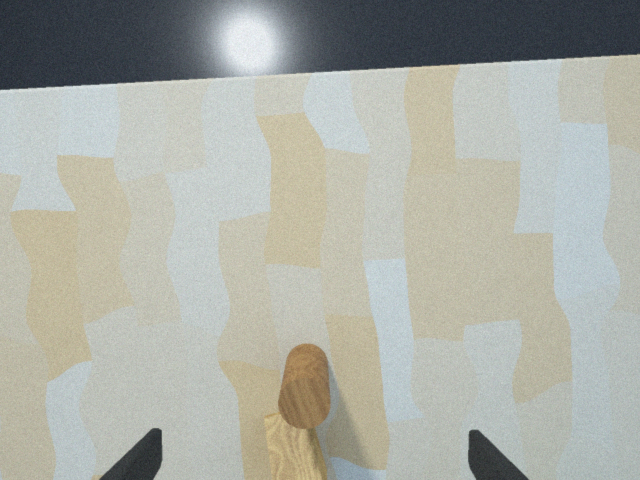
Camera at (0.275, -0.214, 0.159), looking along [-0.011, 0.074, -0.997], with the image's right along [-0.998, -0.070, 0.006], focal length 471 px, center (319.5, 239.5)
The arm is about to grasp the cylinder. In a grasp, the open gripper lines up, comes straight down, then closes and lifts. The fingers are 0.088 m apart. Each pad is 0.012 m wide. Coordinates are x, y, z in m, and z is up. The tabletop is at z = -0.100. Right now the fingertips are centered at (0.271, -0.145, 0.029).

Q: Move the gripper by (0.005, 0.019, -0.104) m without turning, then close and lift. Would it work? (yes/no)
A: yes

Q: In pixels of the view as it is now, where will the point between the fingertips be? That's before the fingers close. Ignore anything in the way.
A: (303, 377)

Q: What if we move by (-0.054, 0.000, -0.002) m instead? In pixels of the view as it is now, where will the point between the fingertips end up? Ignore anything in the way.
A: (500, 455)
